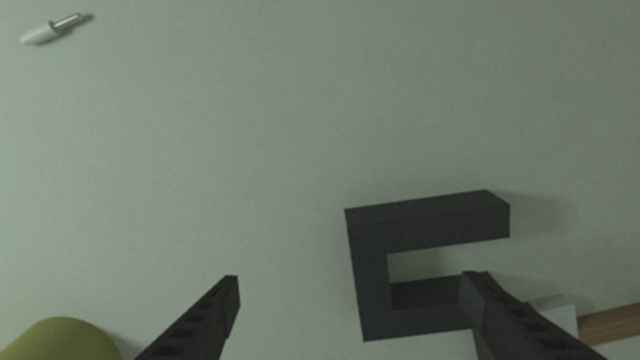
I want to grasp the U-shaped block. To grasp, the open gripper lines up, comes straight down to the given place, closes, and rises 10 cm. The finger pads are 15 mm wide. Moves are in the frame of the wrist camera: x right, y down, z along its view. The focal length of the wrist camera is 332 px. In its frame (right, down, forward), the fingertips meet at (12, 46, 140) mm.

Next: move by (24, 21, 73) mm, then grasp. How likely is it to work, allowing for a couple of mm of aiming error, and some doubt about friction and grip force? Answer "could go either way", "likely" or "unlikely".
could go either way
